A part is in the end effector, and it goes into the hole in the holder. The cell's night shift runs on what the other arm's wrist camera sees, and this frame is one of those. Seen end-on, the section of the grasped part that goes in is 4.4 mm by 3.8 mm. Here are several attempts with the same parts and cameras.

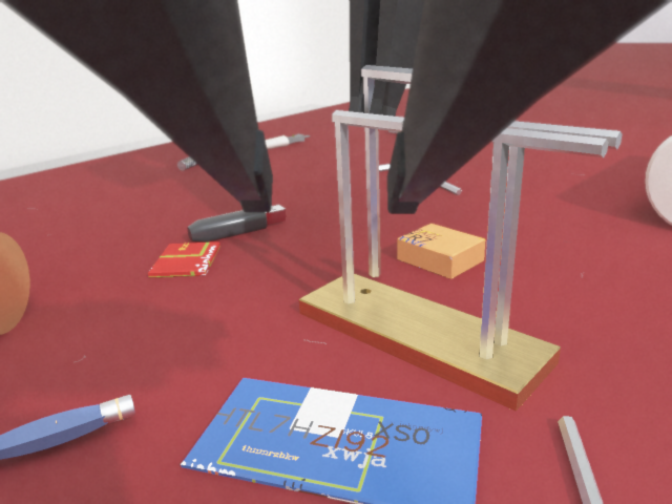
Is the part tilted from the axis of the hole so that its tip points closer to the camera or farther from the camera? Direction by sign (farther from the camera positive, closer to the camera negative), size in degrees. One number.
0

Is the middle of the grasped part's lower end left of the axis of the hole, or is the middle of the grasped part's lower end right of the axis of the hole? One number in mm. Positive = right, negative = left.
4

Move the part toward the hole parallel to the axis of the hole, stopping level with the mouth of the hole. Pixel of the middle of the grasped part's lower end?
(375, 293)

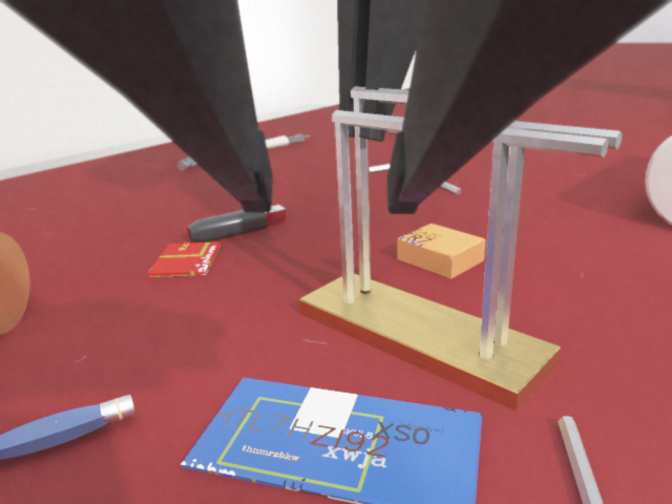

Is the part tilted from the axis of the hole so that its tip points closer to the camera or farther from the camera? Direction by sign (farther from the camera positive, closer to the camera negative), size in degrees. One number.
0

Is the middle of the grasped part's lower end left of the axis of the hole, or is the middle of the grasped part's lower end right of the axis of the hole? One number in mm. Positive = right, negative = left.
0

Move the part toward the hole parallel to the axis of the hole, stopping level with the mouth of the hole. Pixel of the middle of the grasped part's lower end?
(365, 291)

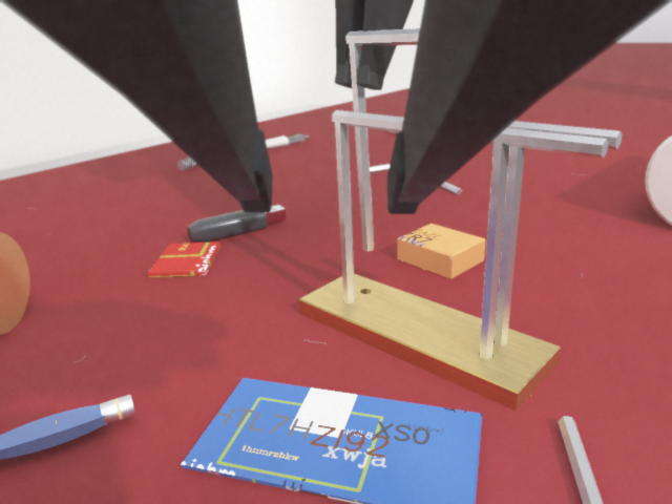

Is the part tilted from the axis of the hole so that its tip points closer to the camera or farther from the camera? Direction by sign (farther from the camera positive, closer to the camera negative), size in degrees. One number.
1

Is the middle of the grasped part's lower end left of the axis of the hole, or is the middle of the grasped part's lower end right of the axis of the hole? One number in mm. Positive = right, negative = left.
2

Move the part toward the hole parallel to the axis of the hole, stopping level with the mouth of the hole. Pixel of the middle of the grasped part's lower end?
(369, 292)
